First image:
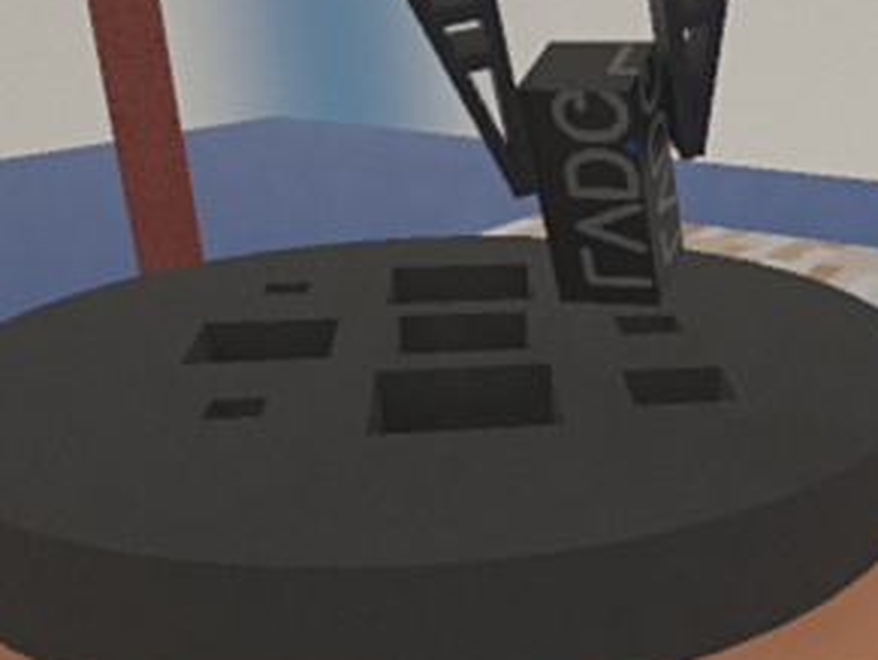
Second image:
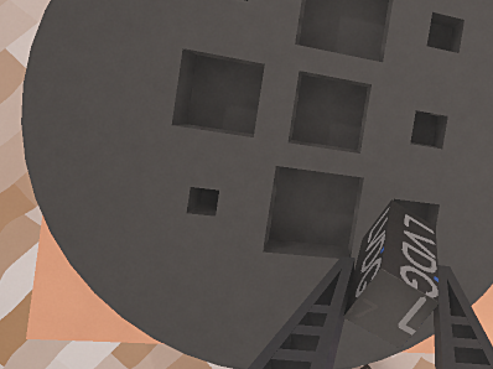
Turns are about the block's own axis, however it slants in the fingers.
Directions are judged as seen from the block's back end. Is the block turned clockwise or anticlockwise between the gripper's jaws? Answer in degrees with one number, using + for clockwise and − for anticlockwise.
29
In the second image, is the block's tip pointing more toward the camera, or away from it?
Away
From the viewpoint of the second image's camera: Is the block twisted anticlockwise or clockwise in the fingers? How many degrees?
29 deg clockwise
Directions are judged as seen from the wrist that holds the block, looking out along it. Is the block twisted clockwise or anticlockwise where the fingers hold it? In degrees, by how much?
29 deg clockwise
